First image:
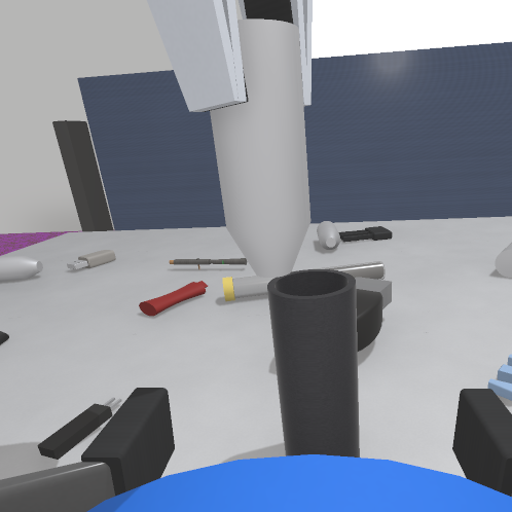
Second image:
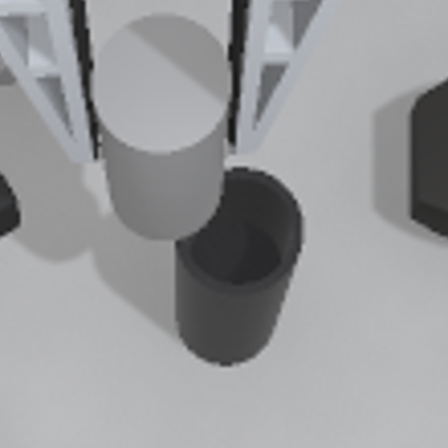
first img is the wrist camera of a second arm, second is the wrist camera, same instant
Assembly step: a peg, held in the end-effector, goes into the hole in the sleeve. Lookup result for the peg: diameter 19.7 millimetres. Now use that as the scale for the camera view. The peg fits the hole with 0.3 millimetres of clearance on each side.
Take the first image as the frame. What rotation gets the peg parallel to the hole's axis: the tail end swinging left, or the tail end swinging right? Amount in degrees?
0°
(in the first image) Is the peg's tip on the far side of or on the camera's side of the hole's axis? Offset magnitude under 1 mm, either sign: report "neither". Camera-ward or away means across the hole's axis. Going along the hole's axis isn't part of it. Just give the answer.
Camera's side
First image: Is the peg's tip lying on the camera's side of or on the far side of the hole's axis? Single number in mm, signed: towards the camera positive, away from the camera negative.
+10.0
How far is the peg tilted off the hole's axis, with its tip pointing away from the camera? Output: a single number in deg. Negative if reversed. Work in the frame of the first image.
0
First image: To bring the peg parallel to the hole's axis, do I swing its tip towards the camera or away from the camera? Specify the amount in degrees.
0°
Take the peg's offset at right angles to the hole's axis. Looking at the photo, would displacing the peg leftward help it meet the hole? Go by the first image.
No
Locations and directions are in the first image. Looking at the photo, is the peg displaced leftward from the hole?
Yes
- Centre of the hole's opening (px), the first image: [311, 282]
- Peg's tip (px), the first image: [273, 271]
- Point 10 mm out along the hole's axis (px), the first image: [309, 247]
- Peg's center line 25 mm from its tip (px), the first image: [263, 164]
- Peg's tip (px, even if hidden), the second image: [166, 209]
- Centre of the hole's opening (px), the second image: [239, 231]
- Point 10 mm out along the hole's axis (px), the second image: [241, 212]
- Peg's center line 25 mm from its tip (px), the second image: [164, 154]
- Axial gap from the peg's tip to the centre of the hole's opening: 7.0 mm
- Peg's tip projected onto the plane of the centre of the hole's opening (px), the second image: [166, 222]
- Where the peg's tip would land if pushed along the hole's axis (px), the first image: [276, 298]
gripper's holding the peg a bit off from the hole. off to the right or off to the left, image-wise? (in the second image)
to the left
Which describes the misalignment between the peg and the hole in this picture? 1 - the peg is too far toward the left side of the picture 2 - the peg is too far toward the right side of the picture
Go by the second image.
1
